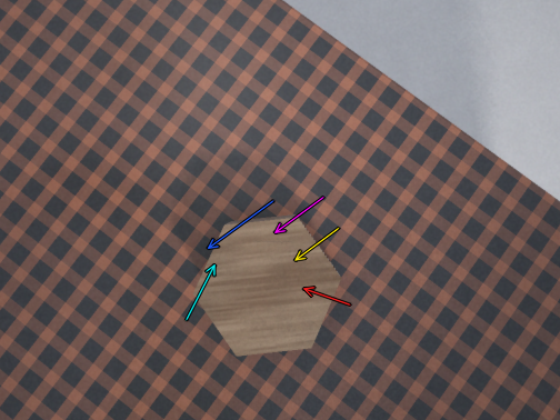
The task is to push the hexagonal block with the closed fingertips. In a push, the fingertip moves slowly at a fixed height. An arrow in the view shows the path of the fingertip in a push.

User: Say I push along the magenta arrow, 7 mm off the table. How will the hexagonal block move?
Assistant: It slides, and turns counterclockwise by about 15° (seen from above).
